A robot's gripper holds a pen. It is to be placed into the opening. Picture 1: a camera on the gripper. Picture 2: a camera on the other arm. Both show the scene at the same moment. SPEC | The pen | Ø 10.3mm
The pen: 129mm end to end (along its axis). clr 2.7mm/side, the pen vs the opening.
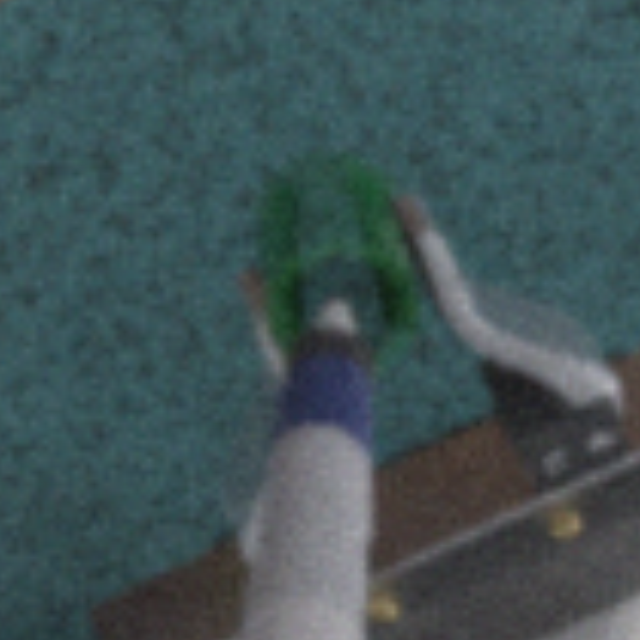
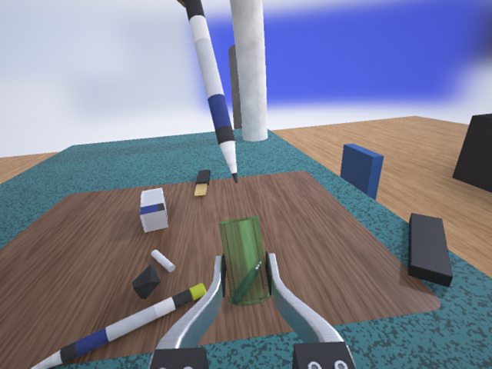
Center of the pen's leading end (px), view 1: (336, 296)
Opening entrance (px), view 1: (342, 313)
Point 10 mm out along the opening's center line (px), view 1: (346, 339)
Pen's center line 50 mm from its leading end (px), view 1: (319, 464)
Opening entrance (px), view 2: (238, 219)
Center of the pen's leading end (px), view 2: (236, 183)
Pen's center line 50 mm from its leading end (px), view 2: (216, 101)
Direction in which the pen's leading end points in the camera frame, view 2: [0.24, 0.97, -0.07]
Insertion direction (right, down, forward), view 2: [0.16, 0.99, -0.04]
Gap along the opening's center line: 20.0 mm
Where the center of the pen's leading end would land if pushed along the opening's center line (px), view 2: (242, 217)
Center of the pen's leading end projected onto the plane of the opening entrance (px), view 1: (329, 246)
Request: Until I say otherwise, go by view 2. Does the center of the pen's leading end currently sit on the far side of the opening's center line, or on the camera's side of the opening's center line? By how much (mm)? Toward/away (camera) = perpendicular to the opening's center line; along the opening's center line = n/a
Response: Far side, 9.5 mm
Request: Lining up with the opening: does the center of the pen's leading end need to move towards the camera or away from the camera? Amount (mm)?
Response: Towards, 9.5 mm
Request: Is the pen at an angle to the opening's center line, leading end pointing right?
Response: Yes
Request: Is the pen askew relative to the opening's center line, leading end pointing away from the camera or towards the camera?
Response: Towards
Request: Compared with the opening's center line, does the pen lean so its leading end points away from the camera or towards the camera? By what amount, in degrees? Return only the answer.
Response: Towards, 2°
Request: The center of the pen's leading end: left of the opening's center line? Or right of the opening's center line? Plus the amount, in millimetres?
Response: Right, 2.3 mm
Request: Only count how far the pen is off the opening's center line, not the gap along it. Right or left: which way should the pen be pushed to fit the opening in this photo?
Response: It should be pushed to the left.
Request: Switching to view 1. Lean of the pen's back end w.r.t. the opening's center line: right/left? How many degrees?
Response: Left, 5°
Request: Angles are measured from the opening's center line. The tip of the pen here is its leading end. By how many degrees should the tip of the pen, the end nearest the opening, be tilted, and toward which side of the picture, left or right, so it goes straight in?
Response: 5° to the left
